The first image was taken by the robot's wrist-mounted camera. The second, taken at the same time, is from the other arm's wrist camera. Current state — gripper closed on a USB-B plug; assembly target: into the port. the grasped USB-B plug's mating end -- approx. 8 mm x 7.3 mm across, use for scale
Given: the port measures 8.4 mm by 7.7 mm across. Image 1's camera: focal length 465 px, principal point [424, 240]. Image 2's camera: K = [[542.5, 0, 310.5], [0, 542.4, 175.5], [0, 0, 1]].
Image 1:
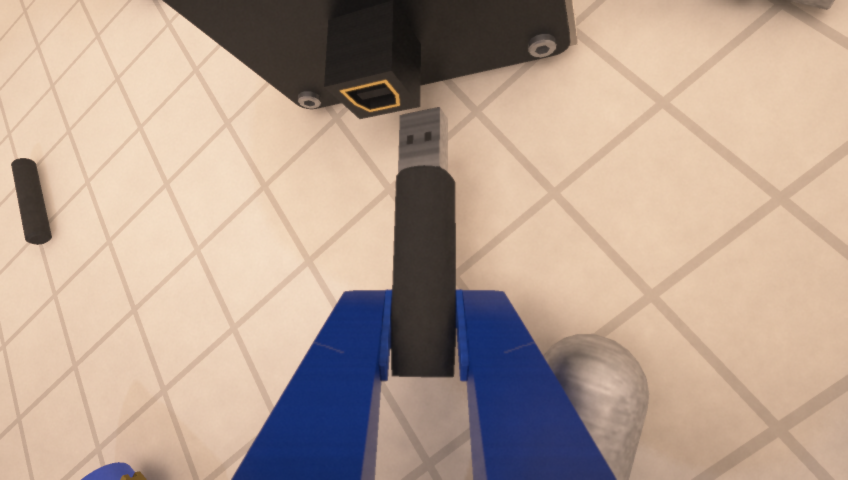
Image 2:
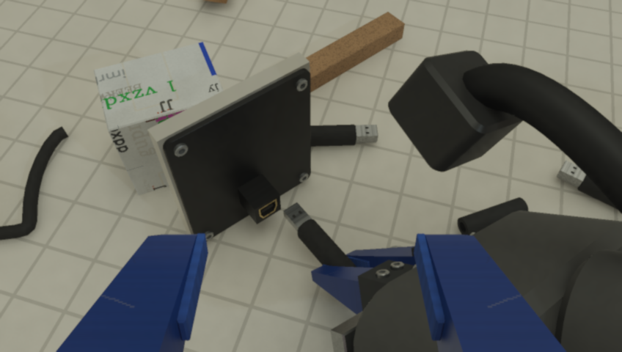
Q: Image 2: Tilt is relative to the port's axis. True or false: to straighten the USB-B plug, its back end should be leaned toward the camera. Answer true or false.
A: false
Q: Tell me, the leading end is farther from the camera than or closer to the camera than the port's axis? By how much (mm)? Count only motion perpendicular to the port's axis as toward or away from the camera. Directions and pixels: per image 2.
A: 7 mm farther
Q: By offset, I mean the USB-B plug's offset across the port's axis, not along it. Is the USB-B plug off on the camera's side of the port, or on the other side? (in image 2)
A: the other side
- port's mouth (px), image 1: [374, 97]
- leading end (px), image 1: [426, 119]
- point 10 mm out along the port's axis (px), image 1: [372, 145]
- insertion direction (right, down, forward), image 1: [0.00, -0.97, 0.24]
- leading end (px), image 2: [290, 210]
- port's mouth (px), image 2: [268, 209]
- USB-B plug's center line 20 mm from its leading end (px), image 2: [316, 239]
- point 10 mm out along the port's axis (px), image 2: [280, 224]
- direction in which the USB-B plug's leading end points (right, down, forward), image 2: [-0.60, -0.63, 0.49]
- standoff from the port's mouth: 4 mm
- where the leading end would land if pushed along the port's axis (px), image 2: [284, 204]
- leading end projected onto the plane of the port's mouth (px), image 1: [426, 98]
